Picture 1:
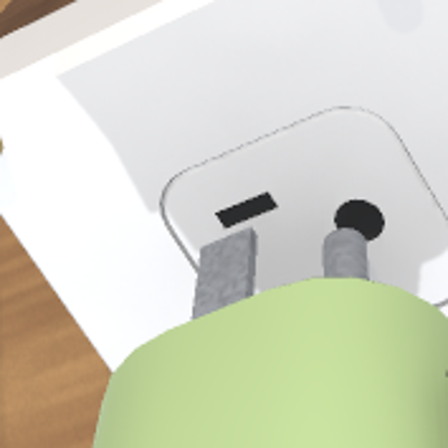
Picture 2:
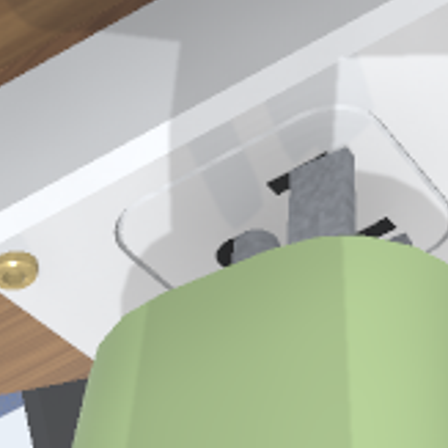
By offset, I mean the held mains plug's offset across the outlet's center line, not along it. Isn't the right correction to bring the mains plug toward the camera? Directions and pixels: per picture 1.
Yes

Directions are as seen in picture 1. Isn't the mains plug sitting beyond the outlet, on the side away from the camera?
Yes

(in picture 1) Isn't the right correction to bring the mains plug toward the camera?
Yes

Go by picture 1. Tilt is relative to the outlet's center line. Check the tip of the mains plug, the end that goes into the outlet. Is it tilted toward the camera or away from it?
Toward the camera

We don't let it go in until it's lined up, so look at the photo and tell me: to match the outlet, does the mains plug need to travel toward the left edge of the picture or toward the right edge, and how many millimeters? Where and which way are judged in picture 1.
Toward the right edge, 1.2 mm

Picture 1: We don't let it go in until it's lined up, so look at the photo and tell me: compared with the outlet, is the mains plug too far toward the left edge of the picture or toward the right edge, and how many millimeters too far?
Toward the left edge, 1.2 mm

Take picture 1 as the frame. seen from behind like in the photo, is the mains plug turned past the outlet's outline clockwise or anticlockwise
clockwise

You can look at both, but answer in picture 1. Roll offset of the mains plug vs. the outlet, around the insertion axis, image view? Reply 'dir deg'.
cw 2

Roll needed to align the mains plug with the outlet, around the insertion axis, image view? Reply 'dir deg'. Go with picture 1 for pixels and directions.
ccw 2

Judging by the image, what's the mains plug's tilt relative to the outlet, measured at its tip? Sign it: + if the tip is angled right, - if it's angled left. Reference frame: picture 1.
-9°

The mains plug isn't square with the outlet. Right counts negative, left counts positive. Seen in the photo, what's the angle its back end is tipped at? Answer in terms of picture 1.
-9°
